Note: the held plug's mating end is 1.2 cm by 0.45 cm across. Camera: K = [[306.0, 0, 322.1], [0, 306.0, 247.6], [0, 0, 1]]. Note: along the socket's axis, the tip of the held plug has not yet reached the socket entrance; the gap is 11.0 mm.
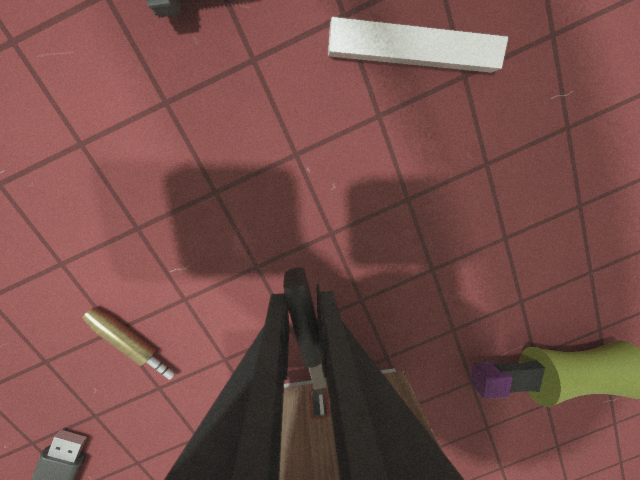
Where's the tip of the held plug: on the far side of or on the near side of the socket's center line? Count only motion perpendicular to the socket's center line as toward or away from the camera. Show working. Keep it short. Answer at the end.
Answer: Tip at (319, 377), socket at (318, 402)
Gap along the axis ≈ 11.0 mm
Pushed straight in, it lands at (322, 400)
Its miss has a component of 1.7 px to the far side
Scale that way ≈ 2.0 px/mm
Offset = 1.7 / 2.0 = 0.8 mm
Answer: far side

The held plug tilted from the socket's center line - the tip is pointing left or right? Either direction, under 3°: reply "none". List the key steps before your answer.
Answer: Tip at (319, 377)
30 mm back along its center line: (302, 308)
If it were straight, that would be at (310, 307)
The difference has a component of 8.4 px left
At about 2.86 px/mm, that's 8.4 / 2.86 = 2.9 mm
Its tail end leans asin(2.9 / 30) = 6° that way, so its tip points right
Answer: right

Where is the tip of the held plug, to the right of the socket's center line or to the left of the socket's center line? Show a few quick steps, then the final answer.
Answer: Tip at (319, 377), socket at (318, 402)
Gap along the axis ≈ 11.0 mm
Pushed straight in, it lands at (322, 400)
Its miss has a component of 3.6 px right
Scale that way ≈ 2.57 px/mm
Offset = 3.6 / 2.57 = 1.4 mm
Answer: right
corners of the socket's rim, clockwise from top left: (311, 391), (324, 389), (327, 415), (313, 417)
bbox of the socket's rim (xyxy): [311, 389, 327, 417]
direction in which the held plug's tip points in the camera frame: [0.20, 0.93, 0.30]
